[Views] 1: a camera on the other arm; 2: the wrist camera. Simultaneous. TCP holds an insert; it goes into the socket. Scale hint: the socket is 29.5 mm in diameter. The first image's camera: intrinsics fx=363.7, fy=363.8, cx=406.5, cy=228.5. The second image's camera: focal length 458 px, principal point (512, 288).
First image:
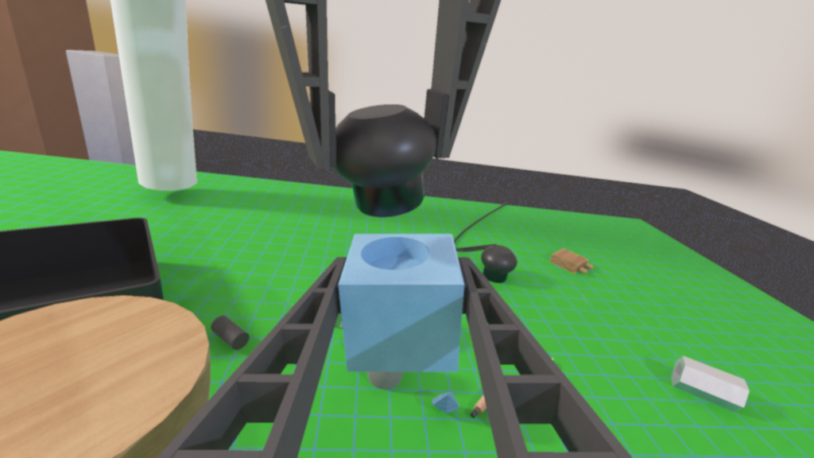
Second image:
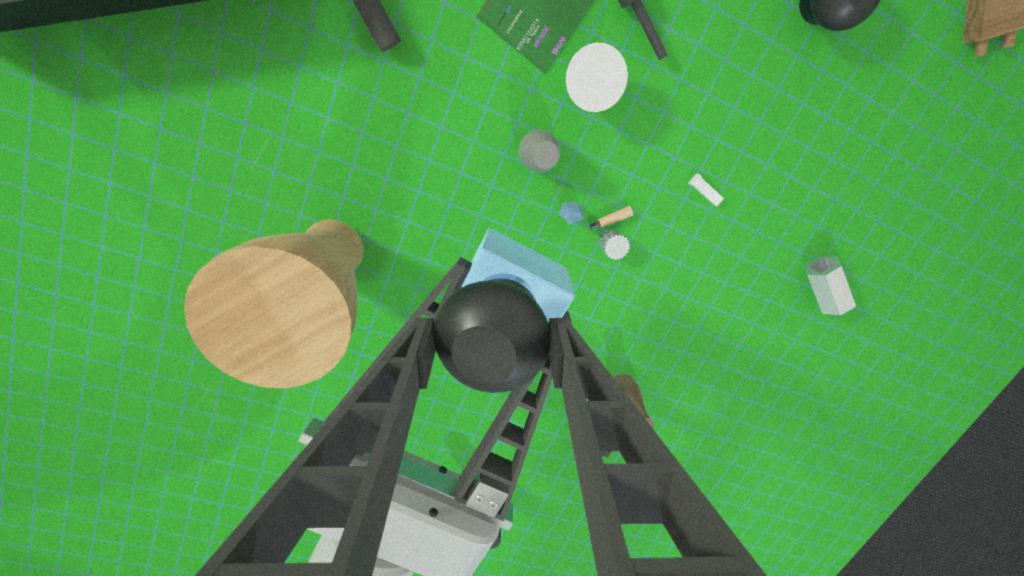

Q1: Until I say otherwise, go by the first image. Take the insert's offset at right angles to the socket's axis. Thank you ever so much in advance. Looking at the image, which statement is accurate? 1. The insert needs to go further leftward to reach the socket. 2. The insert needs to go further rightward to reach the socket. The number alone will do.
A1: 2

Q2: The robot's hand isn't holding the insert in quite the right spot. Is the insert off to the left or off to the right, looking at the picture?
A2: It's off to the left.

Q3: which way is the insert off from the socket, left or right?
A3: left

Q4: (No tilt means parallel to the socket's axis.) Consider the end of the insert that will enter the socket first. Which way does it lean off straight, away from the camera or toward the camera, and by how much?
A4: Away from the camera, 5.1°

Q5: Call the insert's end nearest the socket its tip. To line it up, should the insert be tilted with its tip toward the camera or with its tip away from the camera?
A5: Tilt it 5.1° with its tip toward the camera.

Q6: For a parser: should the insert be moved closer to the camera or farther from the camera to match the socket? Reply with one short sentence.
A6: It should be moved closer to the camera.

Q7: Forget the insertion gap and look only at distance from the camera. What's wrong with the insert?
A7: Too far from the camera.

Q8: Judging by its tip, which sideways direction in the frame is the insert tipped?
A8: Right
